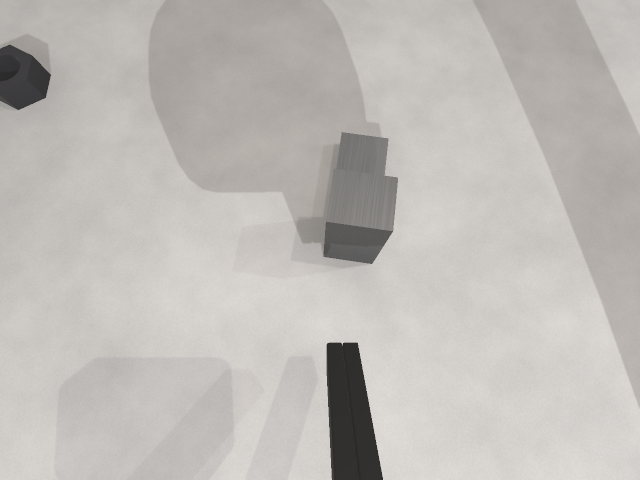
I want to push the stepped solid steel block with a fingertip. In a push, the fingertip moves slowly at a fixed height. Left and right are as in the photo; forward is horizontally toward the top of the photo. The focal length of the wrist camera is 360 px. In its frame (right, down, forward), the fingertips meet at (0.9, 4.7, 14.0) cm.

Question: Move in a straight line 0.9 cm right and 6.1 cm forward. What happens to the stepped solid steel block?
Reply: It slides along with almost no turn.
